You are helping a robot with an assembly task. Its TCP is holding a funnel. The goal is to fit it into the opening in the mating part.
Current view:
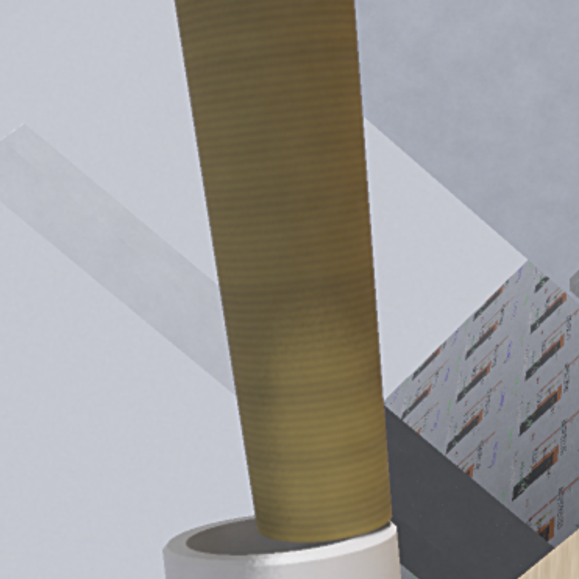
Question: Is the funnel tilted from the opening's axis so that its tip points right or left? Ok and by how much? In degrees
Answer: Right, 1°

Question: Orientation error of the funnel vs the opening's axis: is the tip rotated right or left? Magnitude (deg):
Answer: Right, 1°

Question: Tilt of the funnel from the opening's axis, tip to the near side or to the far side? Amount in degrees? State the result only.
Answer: Far side, 5°

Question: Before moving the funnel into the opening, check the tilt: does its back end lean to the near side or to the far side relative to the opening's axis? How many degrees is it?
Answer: Near side, 5°
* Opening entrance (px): (278, 533)
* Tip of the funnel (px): (324, 520)
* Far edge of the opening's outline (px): (278, 515)
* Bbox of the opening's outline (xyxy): [185, 513, 372, 555]
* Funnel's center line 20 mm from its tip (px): (294, 264)

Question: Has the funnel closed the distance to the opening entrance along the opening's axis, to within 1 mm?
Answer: Yes
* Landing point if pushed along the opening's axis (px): (325, 529)
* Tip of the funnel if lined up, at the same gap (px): (277, 524)
